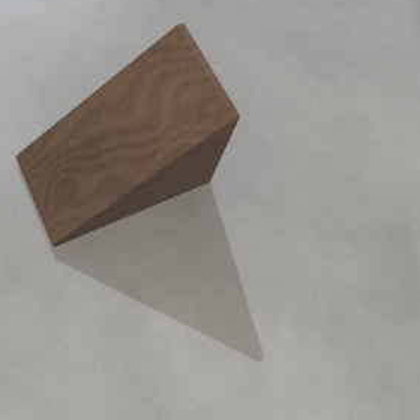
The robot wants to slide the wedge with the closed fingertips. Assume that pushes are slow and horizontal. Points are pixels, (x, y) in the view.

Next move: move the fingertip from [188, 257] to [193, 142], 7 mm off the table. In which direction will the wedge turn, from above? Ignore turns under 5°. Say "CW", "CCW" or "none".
CCW
